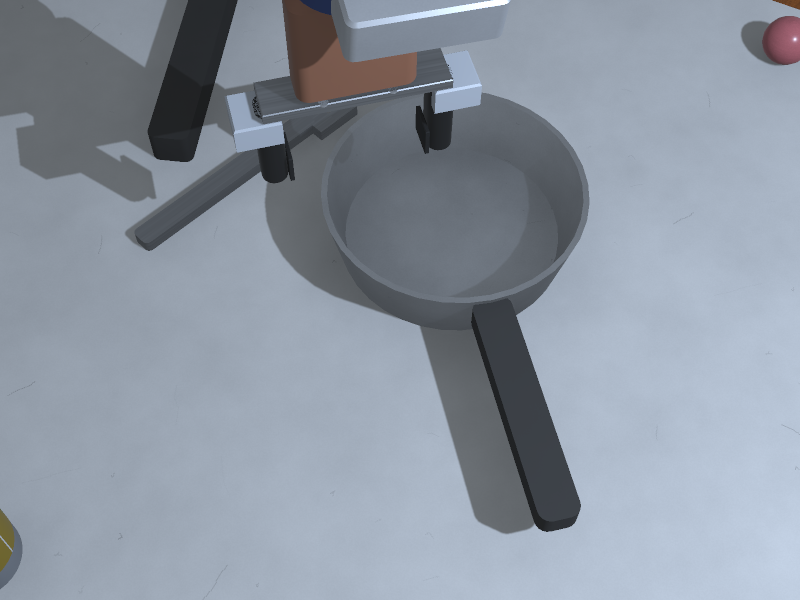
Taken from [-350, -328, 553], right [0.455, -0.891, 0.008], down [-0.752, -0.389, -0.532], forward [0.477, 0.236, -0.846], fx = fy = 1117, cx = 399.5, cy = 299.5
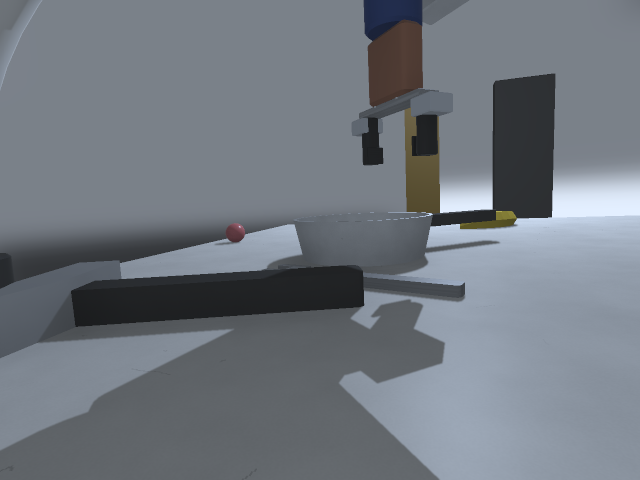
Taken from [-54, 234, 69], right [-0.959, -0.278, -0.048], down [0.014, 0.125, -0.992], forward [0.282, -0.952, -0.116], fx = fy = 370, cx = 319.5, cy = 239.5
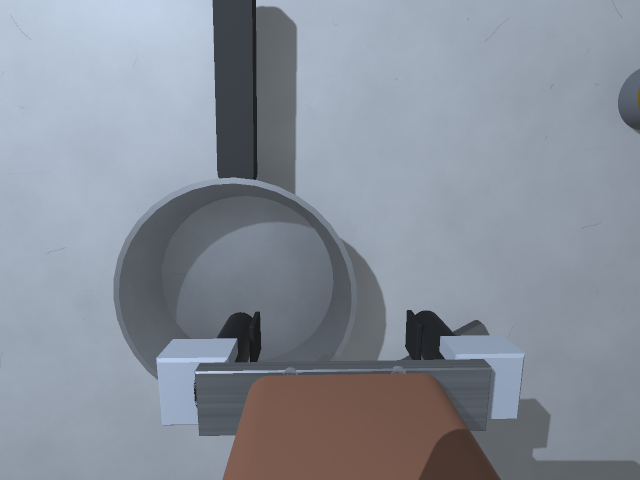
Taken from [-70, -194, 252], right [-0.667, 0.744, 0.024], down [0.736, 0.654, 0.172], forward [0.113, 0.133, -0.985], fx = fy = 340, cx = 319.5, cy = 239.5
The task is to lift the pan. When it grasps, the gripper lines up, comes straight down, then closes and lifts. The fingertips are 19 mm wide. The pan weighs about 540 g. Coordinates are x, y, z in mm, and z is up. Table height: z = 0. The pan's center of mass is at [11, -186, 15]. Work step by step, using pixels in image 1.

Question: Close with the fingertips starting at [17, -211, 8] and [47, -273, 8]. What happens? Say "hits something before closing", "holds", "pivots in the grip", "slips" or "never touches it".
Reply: Open fingertips: [498, 247] and [614, 250]
Their height above the table: 8 mm
Way in: clear.
The fingers overlap it by 36 mm from their tips.
Width at the pads: 12 mm
Once gripped, the pads press on it about 15° from head-on.
Weight: about 540 g
Center of mass: [456, 231], 68 mm horizontally from the middle of where it's gripped
That's more twist than the pads can resist.
Answer: pivots in the grip
